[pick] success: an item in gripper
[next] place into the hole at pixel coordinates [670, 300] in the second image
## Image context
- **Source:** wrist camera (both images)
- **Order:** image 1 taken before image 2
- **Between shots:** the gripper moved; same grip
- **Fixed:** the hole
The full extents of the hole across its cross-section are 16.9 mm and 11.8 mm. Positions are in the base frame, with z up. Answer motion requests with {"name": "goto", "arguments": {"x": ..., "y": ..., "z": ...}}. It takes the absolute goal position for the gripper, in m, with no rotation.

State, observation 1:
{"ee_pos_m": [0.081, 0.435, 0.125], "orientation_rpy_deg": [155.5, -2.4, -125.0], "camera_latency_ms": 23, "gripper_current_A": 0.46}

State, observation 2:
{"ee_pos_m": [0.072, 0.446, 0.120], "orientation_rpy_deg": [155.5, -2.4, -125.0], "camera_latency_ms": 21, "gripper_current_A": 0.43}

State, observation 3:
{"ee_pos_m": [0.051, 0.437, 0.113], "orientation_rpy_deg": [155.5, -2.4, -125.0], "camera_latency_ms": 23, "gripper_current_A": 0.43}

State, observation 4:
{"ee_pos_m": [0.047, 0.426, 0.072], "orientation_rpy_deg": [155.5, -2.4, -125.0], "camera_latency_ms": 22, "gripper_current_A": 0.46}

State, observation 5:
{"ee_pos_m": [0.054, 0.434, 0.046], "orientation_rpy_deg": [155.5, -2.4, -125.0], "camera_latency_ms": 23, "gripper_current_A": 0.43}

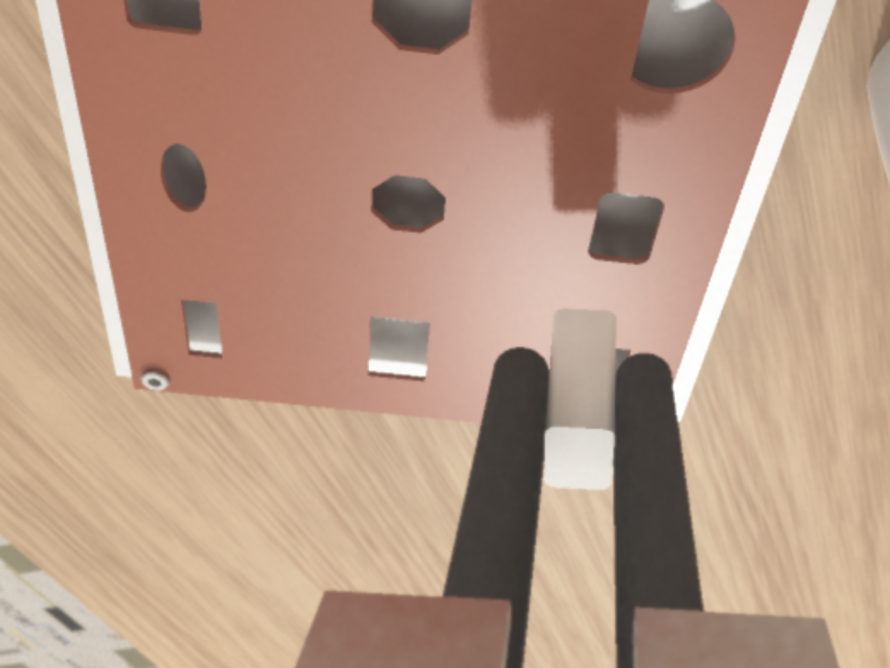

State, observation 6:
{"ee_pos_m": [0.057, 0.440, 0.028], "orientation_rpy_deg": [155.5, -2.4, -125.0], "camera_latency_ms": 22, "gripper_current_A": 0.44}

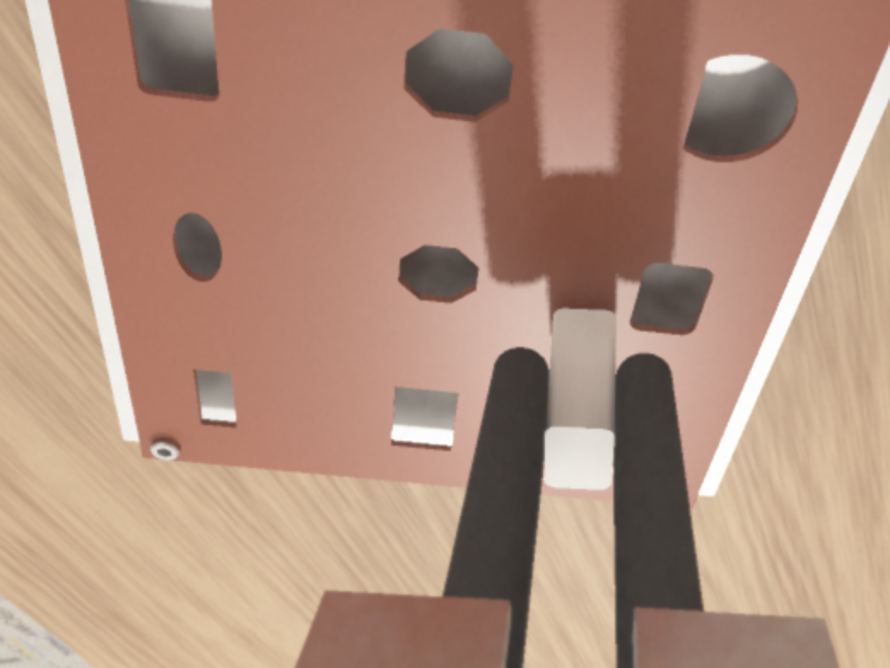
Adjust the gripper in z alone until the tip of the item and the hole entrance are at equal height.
{"name": "goto", "arguments": {"x": 0.057, "y": 0.440, "z": 0.027}}
